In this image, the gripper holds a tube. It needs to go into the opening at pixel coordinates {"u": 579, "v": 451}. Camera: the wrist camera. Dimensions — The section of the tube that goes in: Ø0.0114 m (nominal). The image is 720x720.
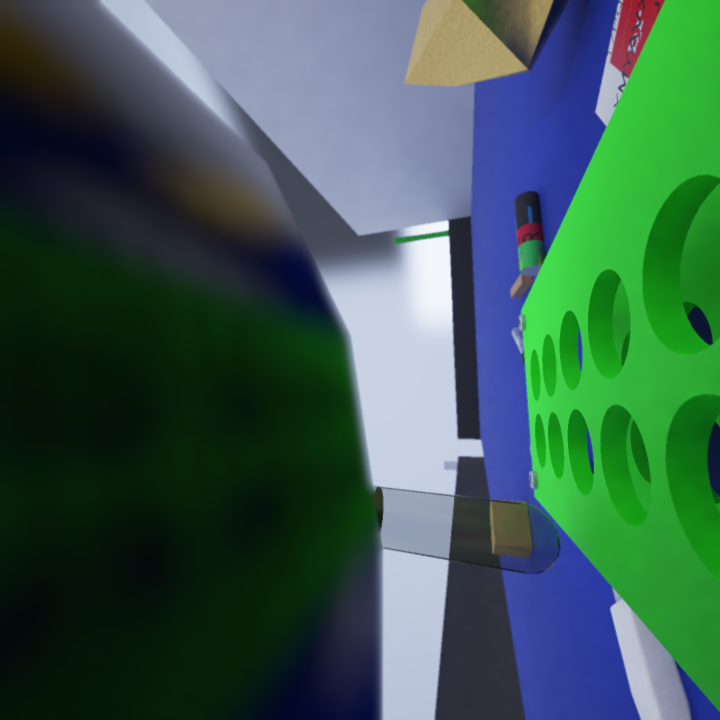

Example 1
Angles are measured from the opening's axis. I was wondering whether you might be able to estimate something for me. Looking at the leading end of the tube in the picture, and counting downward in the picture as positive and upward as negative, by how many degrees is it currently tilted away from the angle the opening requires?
+2°
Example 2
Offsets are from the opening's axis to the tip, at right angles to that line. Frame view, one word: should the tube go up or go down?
up
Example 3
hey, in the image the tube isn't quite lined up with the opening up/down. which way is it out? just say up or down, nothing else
down
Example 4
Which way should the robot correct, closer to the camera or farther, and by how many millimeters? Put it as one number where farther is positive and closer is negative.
-6 mm
